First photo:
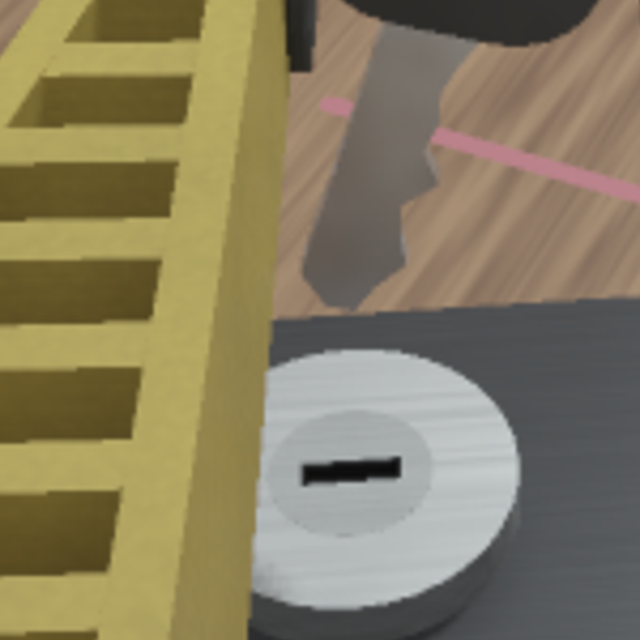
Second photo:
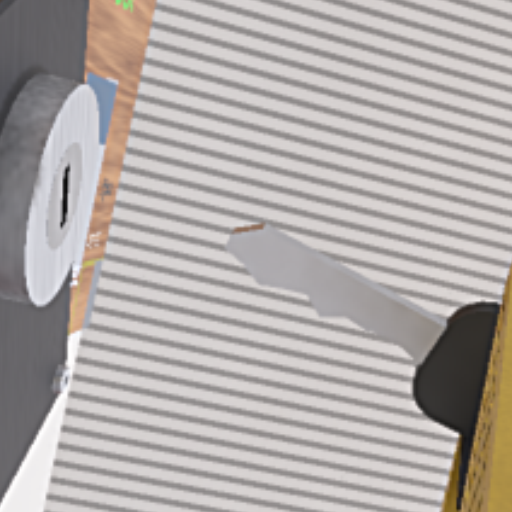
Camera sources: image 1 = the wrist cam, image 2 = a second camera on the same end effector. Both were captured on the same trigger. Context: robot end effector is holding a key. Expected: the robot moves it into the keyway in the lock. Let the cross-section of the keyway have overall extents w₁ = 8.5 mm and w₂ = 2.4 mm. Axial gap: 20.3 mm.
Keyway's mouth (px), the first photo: (350, 471)
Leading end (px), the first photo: (341, 300)
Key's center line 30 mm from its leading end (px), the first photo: (440, 21)
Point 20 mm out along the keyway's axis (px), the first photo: (341, 300)
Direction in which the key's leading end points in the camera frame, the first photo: [-0.32, 0.78, 0.54]
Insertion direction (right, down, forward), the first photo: [-0.04, 0.83, 0.56]
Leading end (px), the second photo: (229, 237)
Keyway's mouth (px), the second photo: (64, 196)
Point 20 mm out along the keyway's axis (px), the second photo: (227, 236)
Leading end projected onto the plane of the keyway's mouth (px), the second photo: (64, 197)
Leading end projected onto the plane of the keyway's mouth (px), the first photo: (350, 474)
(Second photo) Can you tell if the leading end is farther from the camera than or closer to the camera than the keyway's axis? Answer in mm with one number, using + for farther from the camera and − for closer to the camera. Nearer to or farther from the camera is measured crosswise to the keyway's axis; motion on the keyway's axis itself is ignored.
-0.2
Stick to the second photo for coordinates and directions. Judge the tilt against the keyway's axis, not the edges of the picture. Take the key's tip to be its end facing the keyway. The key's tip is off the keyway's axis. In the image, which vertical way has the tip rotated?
Up
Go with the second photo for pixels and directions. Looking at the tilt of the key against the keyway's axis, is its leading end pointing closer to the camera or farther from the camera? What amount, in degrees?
Closer, 7 degrees
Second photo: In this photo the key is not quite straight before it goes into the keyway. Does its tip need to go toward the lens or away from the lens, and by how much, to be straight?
Away from the lens, 7°
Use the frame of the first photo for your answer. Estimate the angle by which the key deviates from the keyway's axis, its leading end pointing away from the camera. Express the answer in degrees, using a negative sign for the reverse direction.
+3
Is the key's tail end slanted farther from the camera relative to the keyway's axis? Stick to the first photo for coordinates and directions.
No
